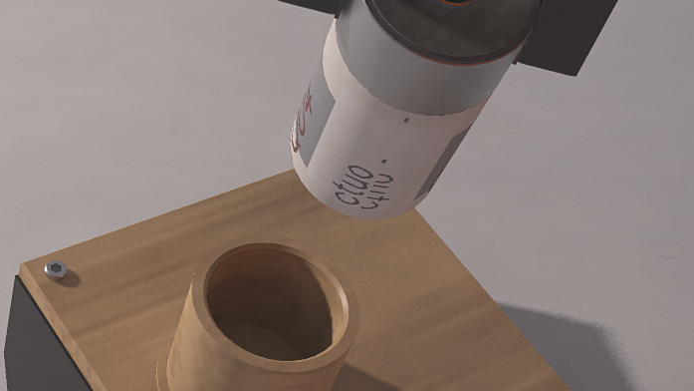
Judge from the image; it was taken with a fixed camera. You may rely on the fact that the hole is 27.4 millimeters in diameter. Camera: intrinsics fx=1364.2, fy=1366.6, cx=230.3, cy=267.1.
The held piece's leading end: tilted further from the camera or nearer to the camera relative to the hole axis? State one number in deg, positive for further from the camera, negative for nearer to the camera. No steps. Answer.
+17
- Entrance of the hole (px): [276, 300]
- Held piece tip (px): [364, 151]
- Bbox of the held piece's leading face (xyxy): [290, 84, 438, 220]
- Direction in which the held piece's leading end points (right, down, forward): [-0.15, 0.38, 0.91]
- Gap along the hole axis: 43 mm
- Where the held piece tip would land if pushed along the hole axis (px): [301, 304]
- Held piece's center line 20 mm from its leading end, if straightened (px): [400, 64]
